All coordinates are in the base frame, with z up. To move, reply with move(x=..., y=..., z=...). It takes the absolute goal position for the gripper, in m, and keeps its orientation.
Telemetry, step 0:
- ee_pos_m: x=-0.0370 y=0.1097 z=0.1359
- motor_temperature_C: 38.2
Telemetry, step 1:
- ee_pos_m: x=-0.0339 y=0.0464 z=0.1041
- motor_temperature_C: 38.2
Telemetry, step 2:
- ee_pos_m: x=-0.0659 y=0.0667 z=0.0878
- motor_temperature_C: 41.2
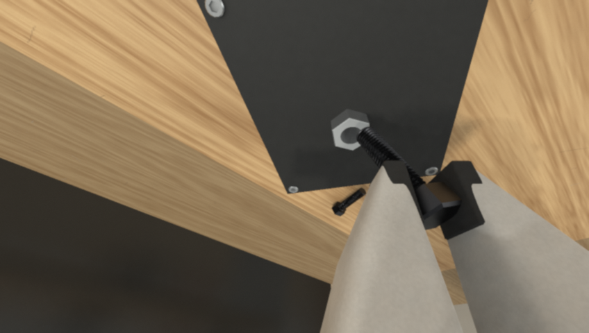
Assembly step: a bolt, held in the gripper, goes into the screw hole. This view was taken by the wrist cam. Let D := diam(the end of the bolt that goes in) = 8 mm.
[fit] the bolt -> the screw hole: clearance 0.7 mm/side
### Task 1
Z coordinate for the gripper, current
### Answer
0.0878 m

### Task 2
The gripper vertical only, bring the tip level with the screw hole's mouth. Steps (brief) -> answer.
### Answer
Now at x=-0.0659 y=0.0667 z=0.0878
Move by x=0.0000 y=0.0000 z=-0.0084
x: -0.0659 + 0.0000 = -0.0659
y: 0.0667 + 0.0000 = 0.0667
z: 0.0878 - 0.0084 = 0.0794
Final answer: move(x=-0.0659, y=0.0667, z=0.0794)

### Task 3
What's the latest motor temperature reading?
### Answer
41.2 C
